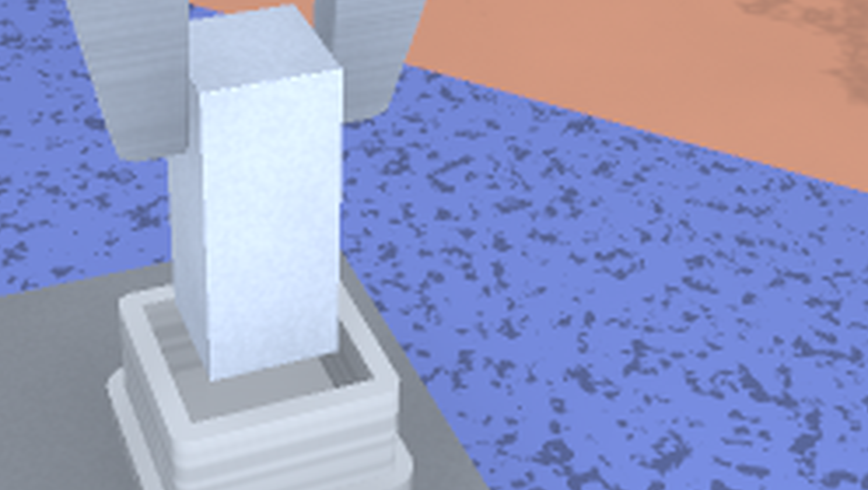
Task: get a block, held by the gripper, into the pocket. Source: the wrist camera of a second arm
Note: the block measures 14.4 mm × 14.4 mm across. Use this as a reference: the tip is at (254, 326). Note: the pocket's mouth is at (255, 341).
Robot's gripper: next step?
It's lined up and straight, so push it straight in.

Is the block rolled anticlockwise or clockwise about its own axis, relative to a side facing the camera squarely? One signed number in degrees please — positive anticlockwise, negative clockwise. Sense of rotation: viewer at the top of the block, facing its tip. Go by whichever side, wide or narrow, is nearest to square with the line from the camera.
17
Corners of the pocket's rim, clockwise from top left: (141, 305), (310, 268), (375, 378), (191, 423)
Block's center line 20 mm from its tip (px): (251, 178)
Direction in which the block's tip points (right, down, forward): [-0.03, 0.84, 0.54]
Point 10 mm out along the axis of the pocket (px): (254, 269)
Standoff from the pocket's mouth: 1 mm
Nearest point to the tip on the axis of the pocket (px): (255, 337)
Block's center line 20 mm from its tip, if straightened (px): (252, 178)
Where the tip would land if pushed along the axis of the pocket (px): (254, 329)
